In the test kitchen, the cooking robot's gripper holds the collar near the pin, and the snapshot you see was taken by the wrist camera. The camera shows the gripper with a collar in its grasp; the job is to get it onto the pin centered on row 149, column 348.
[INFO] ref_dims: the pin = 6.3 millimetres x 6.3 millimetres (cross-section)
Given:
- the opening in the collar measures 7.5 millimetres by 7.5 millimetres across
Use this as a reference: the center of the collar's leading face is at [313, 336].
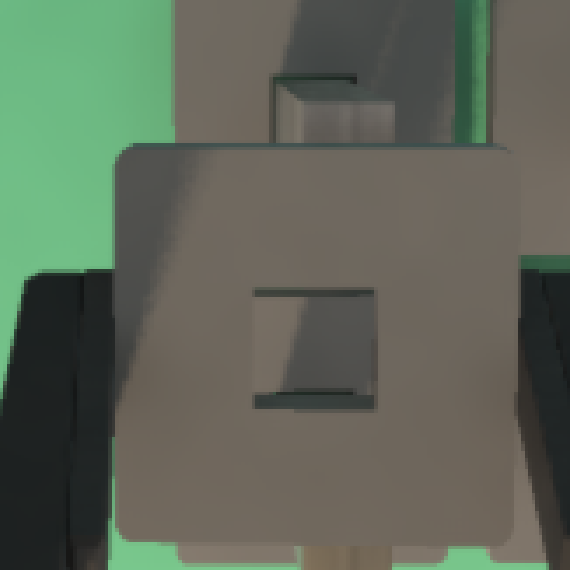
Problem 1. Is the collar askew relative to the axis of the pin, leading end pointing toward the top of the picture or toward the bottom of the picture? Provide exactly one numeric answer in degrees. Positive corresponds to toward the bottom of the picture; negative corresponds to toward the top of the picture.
0
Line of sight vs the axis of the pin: 6°
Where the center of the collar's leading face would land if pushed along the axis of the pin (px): [301, 305]
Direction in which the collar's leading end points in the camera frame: [0.05, -0.13, 0.99]
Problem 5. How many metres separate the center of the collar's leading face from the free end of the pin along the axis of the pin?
Can't tell exactly when looking along the axis: probably 0.0000 to 0.0150 m. A look from the side would help.
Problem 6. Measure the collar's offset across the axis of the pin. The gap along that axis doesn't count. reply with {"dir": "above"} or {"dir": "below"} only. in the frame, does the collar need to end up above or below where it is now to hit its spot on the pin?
{"dir": "above"}
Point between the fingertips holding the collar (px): [309, 297]
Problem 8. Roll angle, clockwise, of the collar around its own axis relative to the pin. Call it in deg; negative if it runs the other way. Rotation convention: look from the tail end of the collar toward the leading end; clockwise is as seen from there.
0
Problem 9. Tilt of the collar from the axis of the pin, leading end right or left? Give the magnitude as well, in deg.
Right, 3°
